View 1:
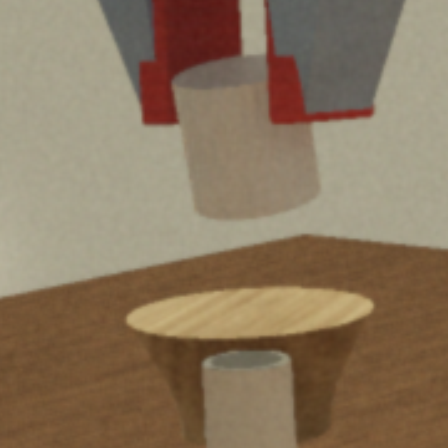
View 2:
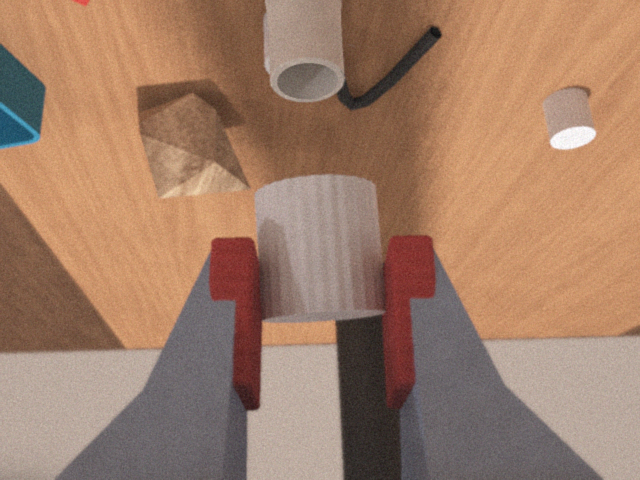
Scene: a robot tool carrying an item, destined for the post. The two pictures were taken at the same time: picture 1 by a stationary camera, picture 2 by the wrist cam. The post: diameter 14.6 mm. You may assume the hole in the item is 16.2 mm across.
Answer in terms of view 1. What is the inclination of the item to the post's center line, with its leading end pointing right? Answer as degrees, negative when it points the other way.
6
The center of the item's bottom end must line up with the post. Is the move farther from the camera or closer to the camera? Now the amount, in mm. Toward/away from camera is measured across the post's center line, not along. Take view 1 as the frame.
closer, 3.3 mm
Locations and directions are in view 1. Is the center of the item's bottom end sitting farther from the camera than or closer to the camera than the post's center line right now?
farther
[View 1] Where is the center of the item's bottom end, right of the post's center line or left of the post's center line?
right
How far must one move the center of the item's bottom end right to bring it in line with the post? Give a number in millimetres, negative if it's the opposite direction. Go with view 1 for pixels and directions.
-3.2
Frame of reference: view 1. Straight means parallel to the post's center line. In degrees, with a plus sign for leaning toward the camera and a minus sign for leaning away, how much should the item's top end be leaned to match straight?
-9°
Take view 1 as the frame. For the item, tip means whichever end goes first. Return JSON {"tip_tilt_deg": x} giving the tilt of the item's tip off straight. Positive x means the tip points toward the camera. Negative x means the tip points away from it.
{"tip_tilt_deg": -9}
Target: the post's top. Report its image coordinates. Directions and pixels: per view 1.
[246, 359]
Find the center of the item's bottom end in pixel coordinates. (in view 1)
[258, 198]
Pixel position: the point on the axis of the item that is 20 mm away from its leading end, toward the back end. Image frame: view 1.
[238, 81]
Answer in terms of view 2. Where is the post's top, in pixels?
[307, 81]
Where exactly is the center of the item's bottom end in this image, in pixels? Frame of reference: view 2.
[315, 192]
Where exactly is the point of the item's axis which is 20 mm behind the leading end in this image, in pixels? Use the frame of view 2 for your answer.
[323, 306]
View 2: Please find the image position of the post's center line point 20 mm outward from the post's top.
[312, 173]
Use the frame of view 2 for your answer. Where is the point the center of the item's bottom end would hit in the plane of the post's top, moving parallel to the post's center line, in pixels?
[308, 67]
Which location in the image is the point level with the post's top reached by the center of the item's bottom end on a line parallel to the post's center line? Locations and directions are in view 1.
[266, 354]
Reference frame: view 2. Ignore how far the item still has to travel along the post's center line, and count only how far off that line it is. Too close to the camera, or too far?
Too close.
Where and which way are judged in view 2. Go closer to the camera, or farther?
Farther.
